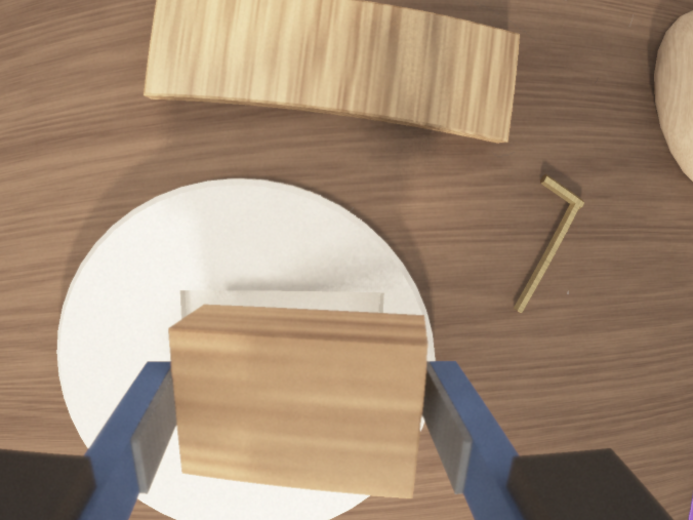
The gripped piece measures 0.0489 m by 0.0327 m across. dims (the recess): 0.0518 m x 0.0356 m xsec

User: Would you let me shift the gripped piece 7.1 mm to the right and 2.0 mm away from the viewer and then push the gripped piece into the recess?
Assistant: No. That move goes the wrong way. Tilt the gripped piece's rear end 11° to the right, pivoting on its leading end. Move the gripped piece 7.1 mm to the left and 2.0 mm away from the viewer. Then slide it straight in.

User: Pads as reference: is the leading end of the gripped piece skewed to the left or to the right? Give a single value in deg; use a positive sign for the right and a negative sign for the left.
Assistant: +11
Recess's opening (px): (281, 357)
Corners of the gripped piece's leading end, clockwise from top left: (206, 305), (422, 316), (411, 448), (213, 431)
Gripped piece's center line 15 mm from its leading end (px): (297, 406)
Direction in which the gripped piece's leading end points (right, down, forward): [0.19, -0.28, 0.94]
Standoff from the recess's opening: 18.4 mm
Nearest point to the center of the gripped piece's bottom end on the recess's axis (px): (278, 386)
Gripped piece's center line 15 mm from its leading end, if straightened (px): (311, 407)
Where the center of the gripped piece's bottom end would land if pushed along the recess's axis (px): (309, 351)
